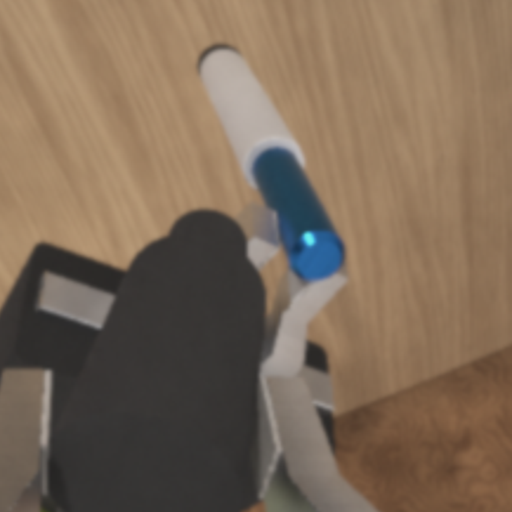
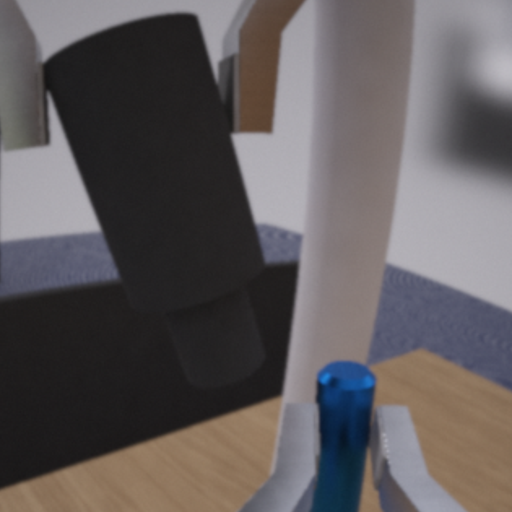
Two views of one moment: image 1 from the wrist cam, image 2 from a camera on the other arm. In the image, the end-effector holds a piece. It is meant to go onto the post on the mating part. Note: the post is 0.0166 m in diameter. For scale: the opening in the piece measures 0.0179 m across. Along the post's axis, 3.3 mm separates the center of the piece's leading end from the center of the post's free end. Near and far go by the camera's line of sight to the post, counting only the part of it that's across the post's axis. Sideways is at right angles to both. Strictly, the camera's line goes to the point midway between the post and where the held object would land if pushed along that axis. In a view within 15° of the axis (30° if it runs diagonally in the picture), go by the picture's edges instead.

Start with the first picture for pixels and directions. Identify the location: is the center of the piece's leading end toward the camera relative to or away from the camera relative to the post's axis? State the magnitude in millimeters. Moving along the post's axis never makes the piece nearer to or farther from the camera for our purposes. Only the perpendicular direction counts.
19.5 mm toward
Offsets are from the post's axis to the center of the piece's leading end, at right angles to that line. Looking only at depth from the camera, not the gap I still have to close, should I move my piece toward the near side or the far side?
Toward the far side.
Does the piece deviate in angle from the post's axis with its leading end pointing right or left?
Right
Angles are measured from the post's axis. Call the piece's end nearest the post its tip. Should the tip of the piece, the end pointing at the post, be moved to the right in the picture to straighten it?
No
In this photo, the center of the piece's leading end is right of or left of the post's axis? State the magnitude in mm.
26.6 mm left
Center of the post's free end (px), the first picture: x=319, y=260
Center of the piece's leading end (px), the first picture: x=207, y=244
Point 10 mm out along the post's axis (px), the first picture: x=329, y=282
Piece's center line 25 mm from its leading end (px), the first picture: x=194, y=298
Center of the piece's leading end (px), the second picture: x=226, y=366
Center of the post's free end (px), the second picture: x=347, y=369
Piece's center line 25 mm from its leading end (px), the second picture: x=196, y=277
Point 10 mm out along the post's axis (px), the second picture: x=349, y=335
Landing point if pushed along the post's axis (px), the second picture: x=226, y=377
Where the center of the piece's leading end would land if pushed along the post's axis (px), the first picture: x=206, y=237
